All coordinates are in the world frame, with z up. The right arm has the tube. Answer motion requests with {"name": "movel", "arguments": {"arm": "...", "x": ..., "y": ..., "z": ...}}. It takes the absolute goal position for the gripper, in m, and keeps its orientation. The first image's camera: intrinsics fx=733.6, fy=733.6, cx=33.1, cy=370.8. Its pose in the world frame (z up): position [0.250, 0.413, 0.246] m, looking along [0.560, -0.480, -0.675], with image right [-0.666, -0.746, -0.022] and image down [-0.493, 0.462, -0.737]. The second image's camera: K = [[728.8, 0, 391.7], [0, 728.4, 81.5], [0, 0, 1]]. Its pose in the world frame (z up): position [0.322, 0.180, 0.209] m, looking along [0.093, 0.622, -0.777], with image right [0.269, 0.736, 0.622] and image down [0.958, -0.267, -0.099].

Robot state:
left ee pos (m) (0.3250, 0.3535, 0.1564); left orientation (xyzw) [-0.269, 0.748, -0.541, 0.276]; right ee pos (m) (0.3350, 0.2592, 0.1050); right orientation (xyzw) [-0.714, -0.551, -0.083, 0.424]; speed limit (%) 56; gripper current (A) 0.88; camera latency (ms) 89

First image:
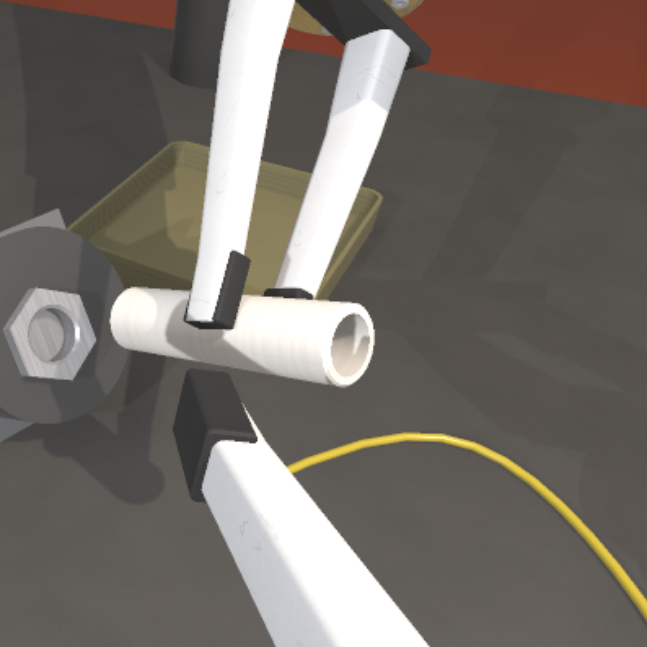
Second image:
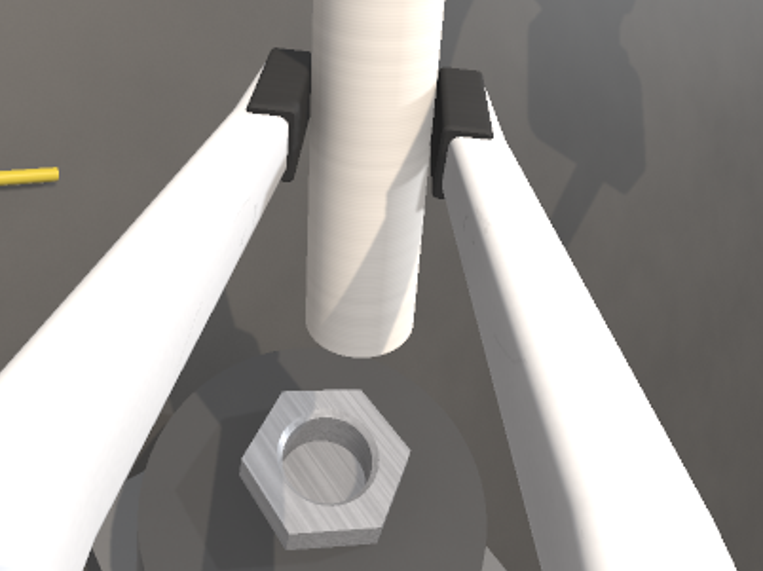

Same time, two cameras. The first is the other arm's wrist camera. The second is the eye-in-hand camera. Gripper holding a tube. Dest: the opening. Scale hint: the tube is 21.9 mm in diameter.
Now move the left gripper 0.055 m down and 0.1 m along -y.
{"name": "movel", "arguments": {"arm": "left", "x": 0.3250, "y": 0.2535, "z": 0.1014}}
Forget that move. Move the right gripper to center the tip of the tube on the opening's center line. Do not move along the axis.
{"name": "movel", "arguments": {"arm": "right", "x": 0.3337, "y": 0.2627, "z": 0.1028}}
